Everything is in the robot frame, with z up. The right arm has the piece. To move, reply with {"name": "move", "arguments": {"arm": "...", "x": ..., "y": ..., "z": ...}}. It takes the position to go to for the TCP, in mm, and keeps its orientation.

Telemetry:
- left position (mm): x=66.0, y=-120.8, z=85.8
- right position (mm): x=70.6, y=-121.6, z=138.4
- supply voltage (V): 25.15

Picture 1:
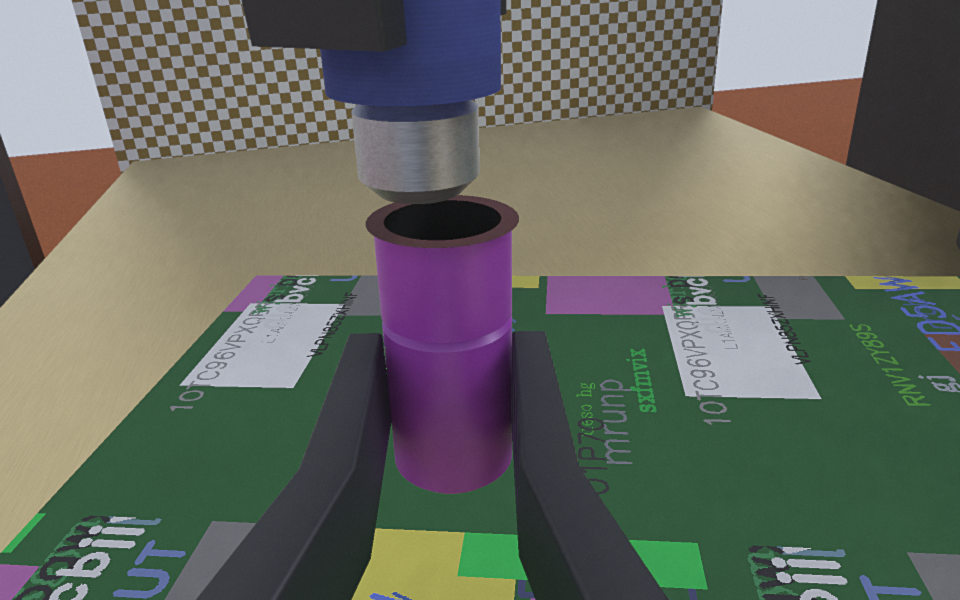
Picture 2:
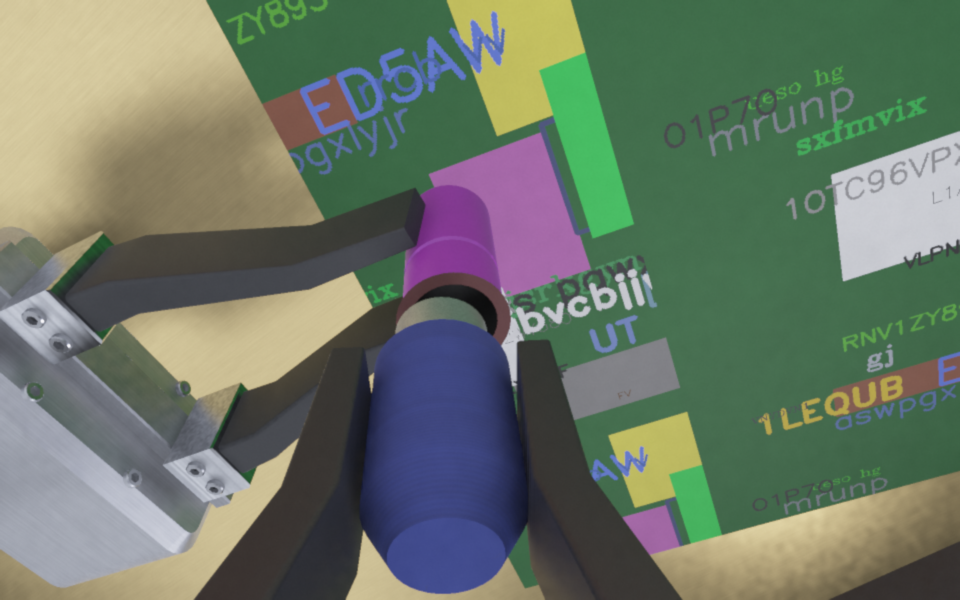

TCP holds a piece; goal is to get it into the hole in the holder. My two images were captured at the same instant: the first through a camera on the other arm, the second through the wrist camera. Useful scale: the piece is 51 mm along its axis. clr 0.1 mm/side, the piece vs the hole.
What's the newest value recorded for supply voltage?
25.15 V

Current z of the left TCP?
85.8 mm
